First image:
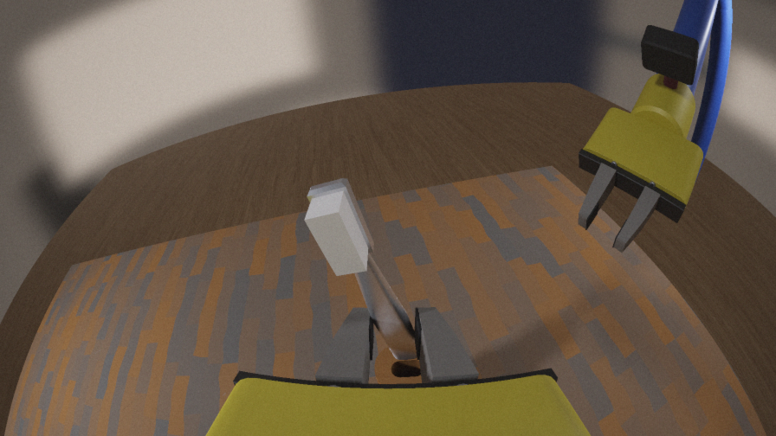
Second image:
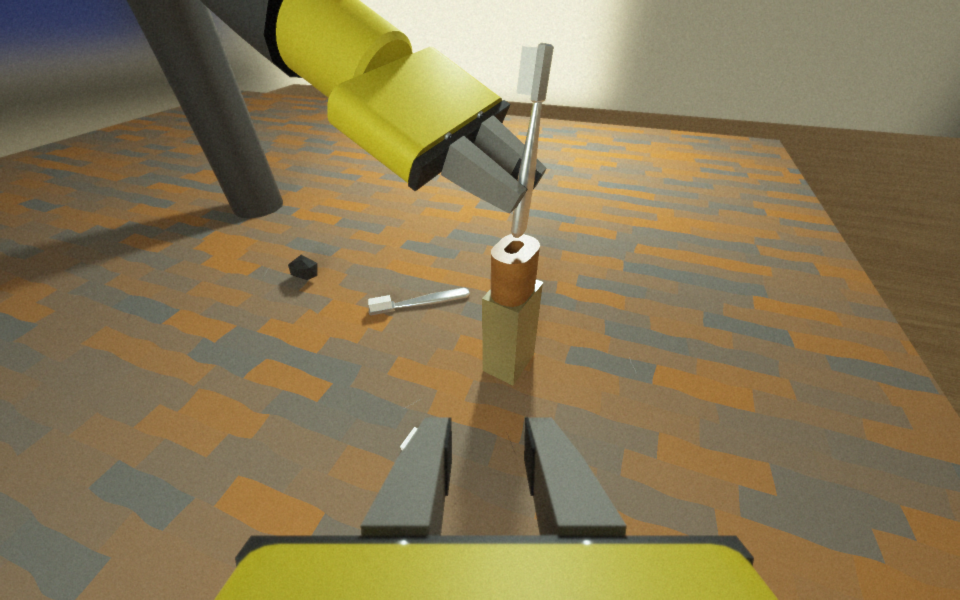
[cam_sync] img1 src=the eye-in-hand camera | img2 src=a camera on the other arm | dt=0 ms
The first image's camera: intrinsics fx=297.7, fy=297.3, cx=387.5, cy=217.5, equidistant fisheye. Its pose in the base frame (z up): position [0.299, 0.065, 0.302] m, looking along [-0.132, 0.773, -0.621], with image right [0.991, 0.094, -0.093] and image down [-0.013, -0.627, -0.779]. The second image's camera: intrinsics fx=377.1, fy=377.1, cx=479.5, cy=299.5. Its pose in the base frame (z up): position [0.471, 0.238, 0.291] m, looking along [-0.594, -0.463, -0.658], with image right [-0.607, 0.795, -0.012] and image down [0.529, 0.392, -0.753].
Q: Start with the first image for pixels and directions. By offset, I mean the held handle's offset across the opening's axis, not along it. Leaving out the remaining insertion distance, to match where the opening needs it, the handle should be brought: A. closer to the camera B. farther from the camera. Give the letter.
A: A
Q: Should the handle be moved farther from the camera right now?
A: No
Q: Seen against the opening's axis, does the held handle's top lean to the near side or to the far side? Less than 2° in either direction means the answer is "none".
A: none
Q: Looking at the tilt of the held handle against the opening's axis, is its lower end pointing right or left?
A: Right
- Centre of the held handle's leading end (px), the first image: (409, 355)
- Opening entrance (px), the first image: (407, 368)
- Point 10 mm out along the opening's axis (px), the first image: (406, 361)
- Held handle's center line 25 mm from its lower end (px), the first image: (397, 332)
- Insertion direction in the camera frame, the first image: [0.09, 0.78, 0.62]
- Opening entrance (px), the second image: (514, 246)
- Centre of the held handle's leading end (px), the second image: (517, 235)
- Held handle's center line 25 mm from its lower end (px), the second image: (523, 197)
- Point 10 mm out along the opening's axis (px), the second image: (514, 233)
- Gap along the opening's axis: 10 mm
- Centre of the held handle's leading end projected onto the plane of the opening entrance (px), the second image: (517, 249)
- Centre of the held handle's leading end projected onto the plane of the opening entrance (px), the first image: (410, 363)
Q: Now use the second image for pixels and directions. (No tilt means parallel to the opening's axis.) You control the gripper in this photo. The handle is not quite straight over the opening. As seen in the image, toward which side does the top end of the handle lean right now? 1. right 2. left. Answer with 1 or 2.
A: 1
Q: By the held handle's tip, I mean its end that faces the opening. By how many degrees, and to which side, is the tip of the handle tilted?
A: 5° to the left
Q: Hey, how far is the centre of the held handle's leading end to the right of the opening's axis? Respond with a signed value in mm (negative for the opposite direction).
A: 2
